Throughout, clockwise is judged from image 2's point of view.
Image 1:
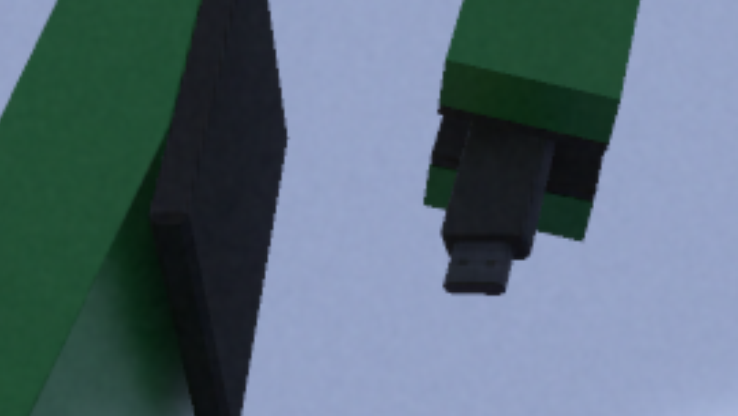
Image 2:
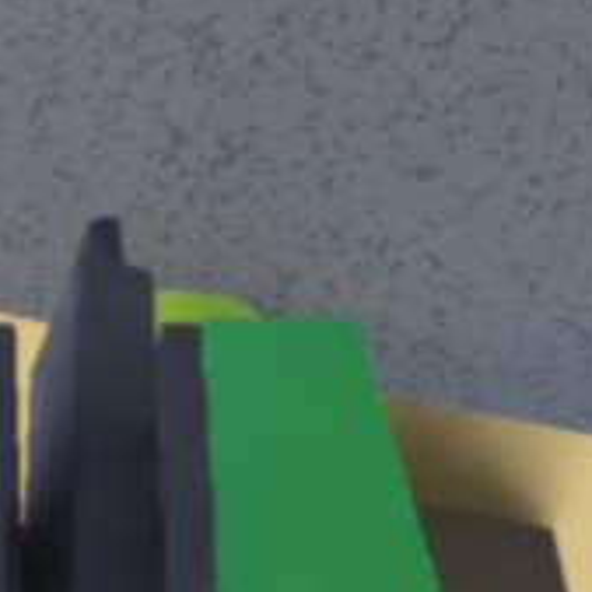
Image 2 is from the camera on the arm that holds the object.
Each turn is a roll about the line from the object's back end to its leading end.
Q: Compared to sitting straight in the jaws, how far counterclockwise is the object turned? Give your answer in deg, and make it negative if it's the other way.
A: -19
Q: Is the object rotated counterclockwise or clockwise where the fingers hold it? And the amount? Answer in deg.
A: clockwise, 19°
